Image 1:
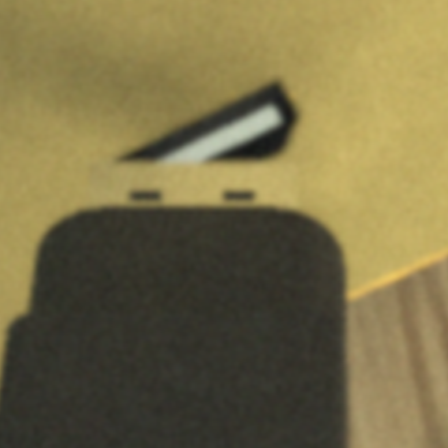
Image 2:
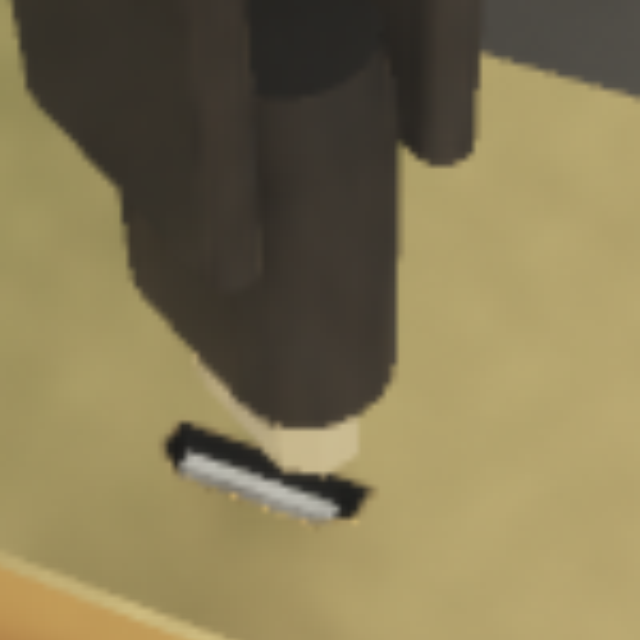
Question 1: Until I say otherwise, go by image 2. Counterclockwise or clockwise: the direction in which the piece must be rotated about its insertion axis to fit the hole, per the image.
counterclockwise

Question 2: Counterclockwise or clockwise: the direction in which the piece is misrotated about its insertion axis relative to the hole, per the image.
clockwise

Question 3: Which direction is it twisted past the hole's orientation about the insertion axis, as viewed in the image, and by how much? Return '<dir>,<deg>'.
clockwise,29

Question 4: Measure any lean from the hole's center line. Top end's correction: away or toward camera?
away

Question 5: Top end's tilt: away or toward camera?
toward

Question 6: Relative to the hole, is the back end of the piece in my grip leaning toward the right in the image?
No

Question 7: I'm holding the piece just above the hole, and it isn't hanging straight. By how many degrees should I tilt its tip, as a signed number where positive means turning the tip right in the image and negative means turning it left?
-5°

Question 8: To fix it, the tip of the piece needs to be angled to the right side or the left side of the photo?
It needs to be angled to the left side.
